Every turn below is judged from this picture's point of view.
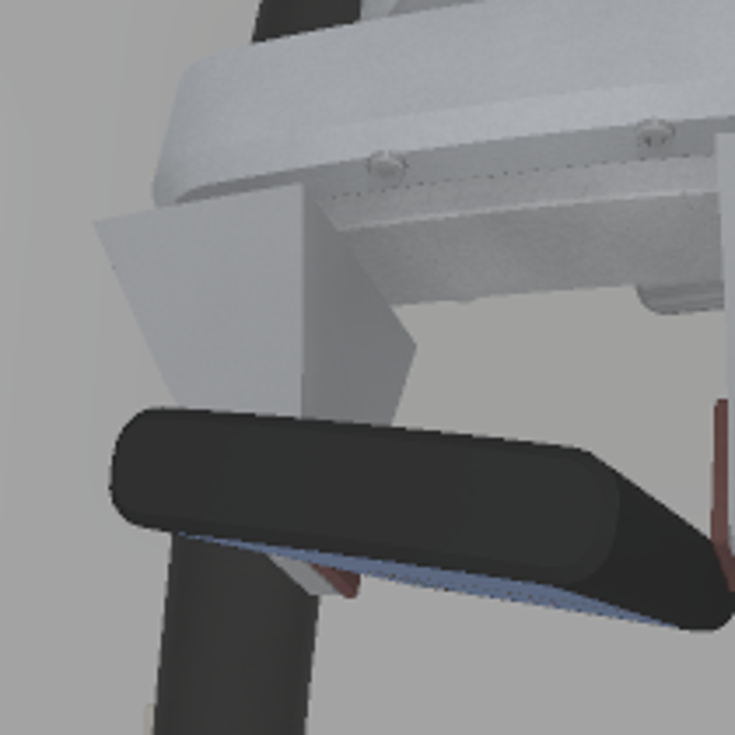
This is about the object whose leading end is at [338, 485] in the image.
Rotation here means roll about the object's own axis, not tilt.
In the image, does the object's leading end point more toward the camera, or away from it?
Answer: Toward

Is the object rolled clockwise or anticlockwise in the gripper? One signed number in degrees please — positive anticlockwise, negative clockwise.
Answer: -10

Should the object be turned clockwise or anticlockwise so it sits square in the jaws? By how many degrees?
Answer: 10° anticlockwise
